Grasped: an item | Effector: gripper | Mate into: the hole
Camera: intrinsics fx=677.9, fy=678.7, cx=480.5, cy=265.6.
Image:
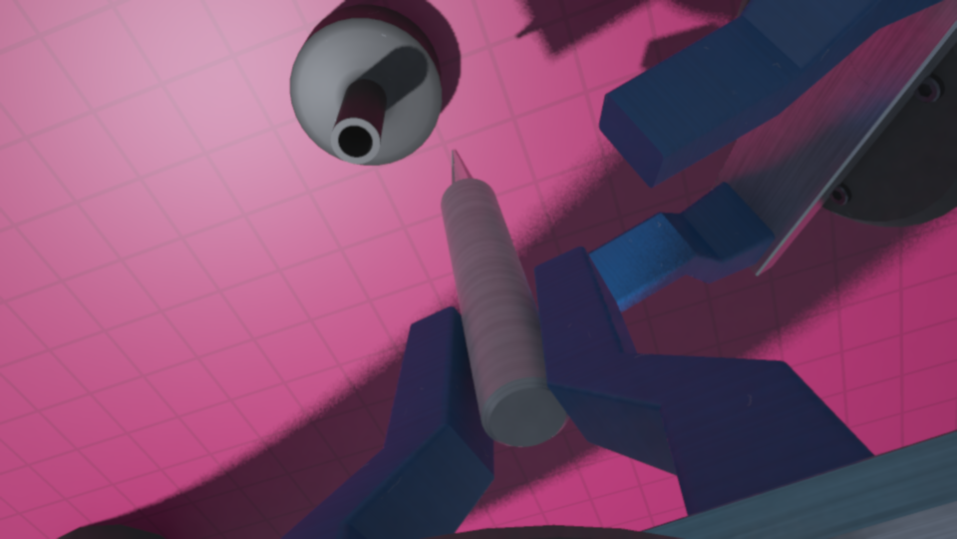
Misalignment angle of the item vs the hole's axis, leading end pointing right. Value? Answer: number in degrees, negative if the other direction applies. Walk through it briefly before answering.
Leading end at (454, 151)
50 mm back along its center line: (479, 243)
If it were straight, that would be at (461, 254)
The difference has a component of 16.8 px right
At about 5.12 px/mm, that's 16.8 / 5.12 = 3.3 mm
Its back end leans asin(3.3 / 50) = 4° that way, so its leading end points left
Final answer: -4
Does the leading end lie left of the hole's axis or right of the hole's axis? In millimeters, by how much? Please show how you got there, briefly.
Leading end at (454, 151), hole at (355, 141)
Gap along the axis ≈ 3.8 mm
Pushed straight in, it lands at (453, 145)
Its miss has a component of 98.4 px right
Scale that way ≈ 3.89 px/mm
Offset = 98.4 / 3.89 = 25.3 mm
Final answer: right, 25.3 mm
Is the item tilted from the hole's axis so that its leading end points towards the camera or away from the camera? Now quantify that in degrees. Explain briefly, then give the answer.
If it were straight, the item would be seen about 23° from end-on
It's seen about 21° from end-on
Its back end leans 23 - 21 = 2° towards the camera, so its leading end points away from the camera
Final answer: away, 2°
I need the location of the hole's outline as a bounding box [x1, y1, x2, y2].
[337, 125, 372, 157]
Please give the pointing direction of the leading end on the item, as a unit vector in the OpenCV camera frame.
[-0.13, -0.50, 0.86]
